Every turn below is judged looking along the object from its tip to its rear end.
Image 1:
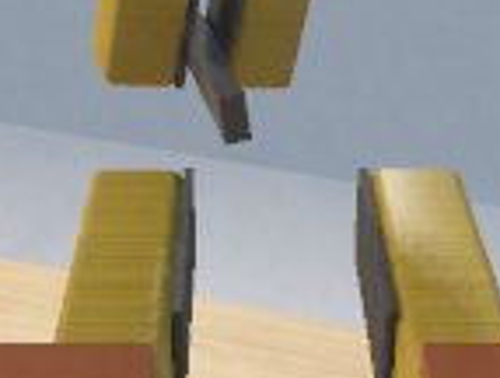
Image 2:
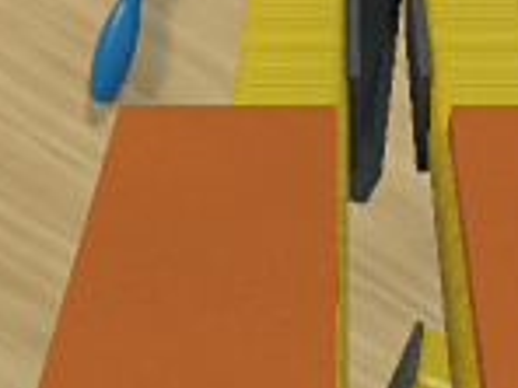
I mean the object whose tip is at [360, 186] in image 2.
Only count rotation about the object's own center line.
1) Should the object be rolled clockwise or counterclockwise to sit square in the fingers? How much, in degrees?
Clockwise, 18 degrees
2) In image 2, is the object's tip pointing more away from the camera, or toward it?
Away
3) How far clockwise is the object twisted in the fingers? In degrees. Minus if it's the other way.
-18
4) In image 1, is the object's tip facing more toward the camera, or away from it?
Toward
